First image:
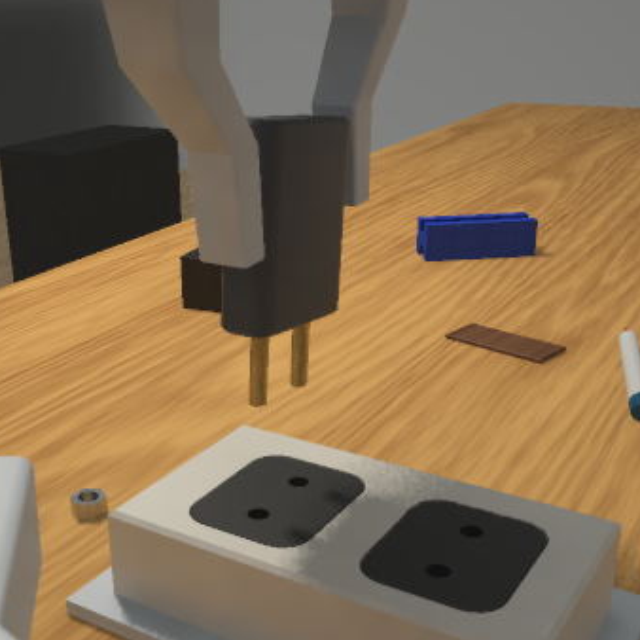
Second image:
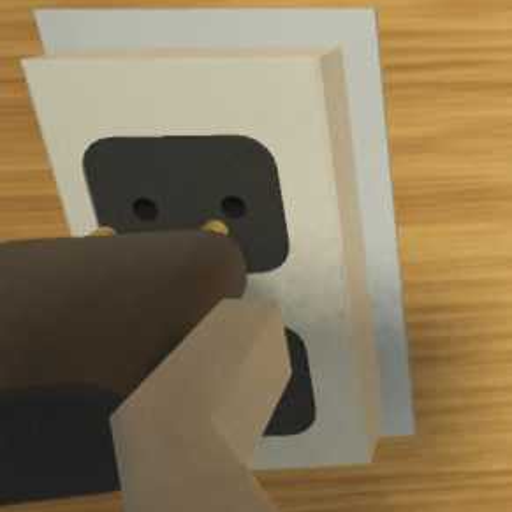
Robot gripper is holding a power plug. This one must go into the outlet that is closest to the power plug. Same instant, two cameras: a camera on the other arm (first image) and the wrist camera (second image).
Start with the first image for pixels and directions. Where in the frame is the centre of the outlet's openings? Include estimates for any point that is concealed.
[279, 497]
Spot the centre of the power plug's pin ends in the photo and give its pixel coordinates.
[278, 394]
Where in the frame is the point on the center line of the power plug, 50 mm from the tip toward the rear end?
[287, 188]
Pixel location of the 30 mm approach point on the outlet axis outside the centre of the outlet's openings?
[277, 386]
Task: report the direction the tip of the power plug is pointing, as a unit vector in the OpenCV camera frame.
[-0.03, 0.95, 0.30]
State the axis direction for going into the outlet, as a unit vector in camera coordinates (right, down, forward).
[0.03, 0.92, 0.38]
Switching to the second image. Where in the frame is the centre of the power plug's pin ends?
[162, 233]
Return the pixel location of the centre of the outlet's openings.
[189, 208]
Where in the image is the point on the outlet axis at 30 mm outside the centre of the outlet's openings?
[120, 261]
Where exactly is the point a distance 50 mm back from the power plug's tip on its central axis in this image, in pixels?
[18, 376]
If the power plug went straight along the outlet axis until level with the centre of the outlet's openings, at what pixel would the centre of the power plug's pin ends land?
[213, 193]
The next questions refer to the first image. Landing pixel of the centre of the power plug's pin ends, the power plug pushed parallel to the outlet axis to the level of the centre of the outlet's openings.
[279, 484]
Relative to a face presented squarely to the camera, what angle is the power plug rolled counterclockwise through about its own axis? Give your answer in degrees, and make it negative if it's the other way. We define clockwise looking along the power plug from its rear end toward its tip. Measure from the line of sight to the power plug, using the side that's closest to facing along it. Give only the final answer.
-31
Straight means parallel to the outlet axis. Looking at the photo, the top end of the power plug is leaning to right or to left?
right
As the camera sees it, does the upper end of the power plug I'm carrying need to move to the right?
No
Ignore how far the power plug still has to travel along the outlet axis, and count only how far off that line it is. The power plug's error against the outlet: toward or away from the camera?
Away
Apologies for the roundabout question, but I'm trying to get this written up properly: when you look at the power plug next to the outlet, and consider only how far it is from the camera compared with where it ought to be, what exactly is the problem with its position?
It's too far from the camera
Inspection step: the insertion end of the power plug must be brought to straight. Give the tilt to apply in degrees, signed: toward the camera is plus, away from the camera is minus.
-5°
